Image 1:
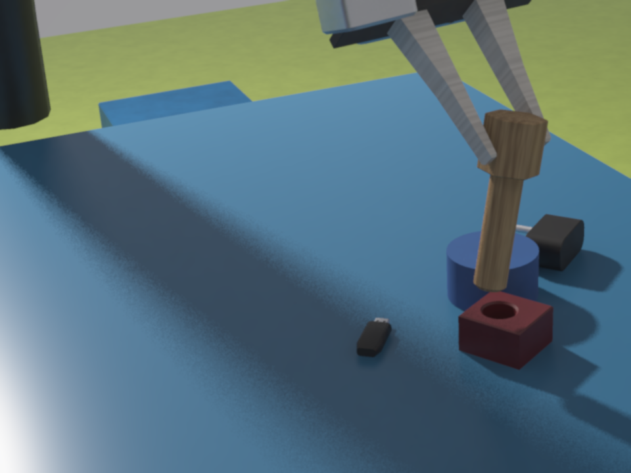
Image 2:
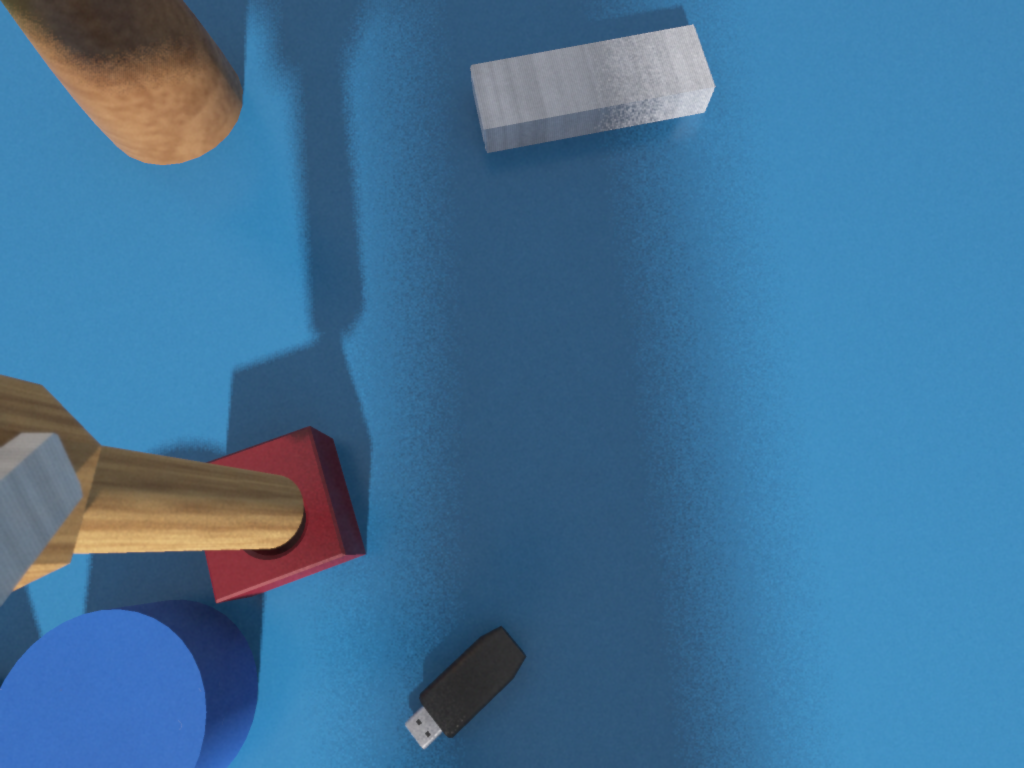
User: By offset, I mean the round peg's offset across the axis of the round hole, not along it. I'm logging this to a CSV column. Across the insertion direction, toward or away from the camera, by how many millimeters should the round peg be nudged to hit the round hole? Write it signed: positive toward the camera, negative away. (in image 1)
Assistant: -5.9

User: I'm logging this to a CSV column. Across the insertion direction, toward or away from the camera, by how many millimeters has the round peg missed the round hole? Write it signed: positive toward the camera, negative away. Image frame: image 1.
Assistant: 5.9

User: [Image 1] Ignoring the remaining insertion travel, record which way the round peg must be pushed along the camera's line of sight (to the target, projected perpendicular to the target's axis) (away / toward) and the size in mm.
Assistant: Away, 5.9 mm

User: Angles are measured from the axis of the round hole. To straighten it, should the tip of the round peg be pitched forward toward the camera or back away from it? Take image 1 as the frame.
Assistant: The tip should be pitched back away from the camera.

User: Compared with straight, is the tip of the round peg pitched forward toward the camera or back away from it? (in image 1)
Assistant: The tip is pitched forward toward the camera.

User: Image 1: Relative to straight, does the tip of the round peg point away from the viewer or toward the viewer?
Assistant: toward

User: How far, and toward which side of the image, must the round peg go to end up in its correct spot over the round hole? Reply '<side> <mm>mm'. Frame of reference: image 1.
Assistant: right 5.0mm

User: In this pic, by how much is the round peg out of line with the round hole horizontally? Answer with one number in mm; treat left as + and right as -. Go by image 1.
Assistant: +5.0 mm

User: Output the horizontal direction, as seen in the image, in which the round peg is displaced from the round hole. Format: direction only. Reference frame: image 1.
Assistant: left

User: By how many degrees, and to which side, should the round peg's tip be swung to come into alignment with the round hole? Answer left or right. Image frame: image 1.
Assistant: 9 degrees, right
